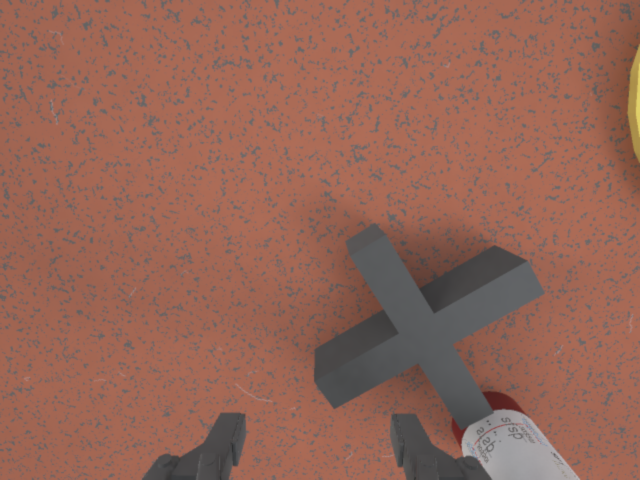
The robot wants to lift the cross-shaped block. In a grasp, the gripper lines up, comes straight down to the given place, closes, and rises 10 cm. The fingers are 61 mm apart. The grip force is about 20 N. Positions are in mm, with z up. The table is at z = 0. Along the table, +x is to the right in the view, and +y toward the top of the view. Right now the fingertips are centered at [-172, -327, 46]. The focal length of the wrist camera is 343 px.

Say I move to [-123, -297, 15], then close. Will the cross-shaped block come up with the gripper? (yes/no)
yes

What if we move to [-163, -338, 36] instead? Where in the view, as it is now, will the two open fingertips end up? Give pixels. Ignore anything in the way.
[272, 427] and [404, 428]

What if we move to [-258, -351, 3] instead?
[112, 403] and [221, 404]

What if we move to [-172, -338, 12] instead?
[260, 394] and [376, 395]

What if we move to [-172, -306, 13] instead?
[257, 340] and [379, 341]
